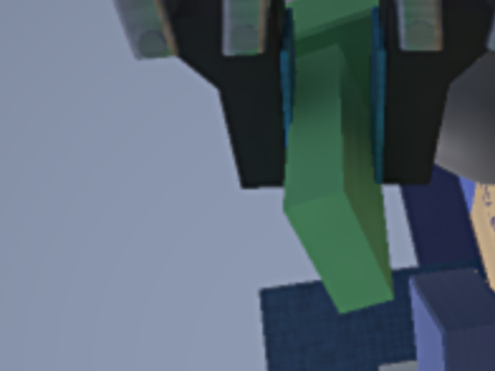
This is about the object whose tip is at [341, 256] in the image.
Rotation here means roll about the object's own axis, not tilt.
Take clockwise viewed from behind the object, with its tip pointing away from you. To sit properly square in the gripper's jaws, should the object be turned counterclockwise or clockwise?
counterclockwise
